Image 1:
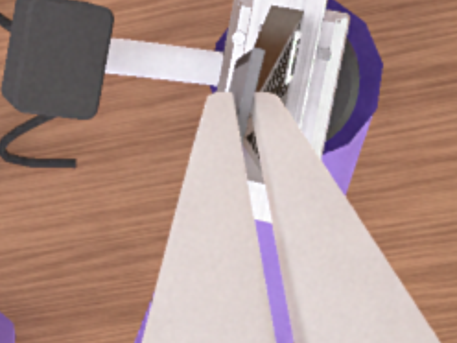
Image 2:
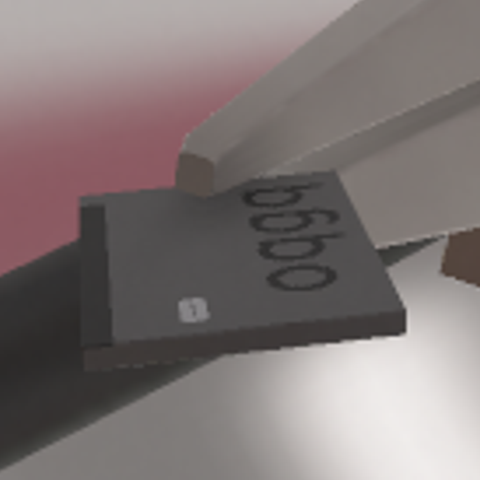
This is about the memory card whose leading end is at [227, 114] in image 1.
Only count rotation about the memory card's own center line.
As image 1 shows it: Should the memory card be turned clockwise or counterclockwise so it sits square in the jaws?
Counterclockwise
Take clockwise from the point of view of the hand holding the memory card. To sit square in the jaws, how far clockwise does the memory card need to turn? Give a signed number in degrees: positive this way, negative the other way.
-14
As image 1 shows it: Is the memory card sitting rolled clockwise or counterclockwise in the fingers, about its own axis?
Clockwise
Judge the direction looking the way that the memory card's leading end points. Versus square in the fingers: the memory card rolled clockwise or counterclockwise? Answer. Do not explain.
Clockwise
